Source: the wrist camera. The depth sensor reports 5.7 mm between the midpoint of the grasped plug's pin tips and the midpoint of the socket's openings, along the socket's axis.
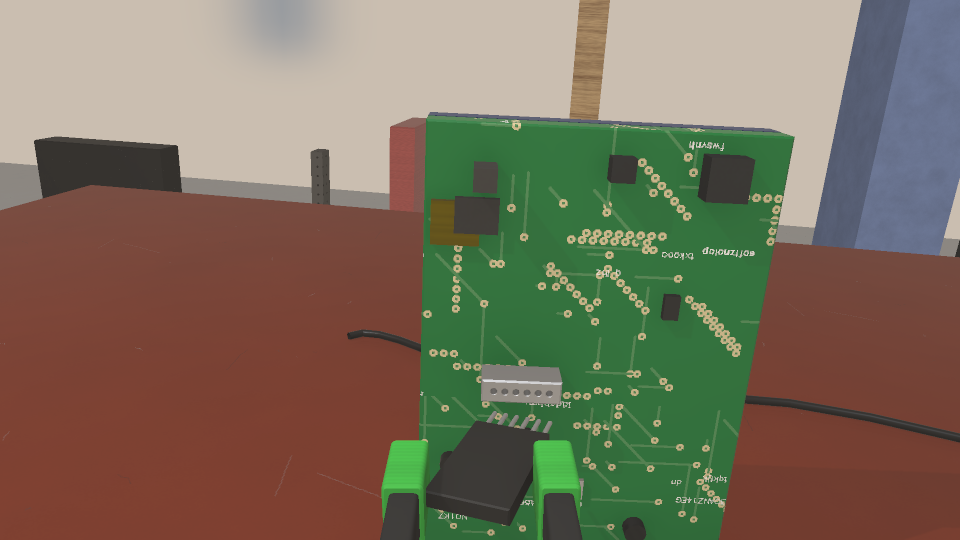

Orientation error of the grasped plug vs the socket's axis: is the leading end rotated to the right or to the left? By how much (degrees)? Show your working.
Leading end at [522, 417]
30 mm back along its center line: [474, 493]
If it were straight, that would be at [531, 502]
The difference has a component of 55.5 px to the left
At about 5.48 px/mm, that's 55.5 / 5.48 = 10.1 mm
Its tail end leans asin(10.1 / 30) = 20° that way, so its leading end points to the right
Answer: 20 degrees right
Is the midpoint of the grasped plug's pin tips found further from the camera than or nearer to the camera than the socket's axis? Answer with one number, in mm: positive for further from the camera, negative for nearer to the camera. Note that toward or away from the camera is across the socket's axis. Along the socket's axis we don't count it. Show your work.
Leading end at [522, 417], socket at [521, 392]
Gap along the axis ≈ 5.7 mm
Pushed straight in, it lands at [520, 405]
Its miss has a component of 12.1 px further from the camera
Scale that way ≈ 3.9 px/mm
Offset = 12.1 / 3.9 = 3.1 mm
Answer: +3.1
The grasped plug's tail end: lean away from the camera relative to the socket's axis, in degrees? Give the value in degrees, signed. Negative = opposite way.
-3
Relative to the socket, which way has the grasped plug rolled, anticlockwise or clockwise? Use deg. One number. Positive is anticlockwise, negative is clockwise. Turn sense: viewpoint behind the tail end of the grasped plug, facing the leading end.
+3
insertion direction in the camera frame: [0.00, -0.32, 0.95]
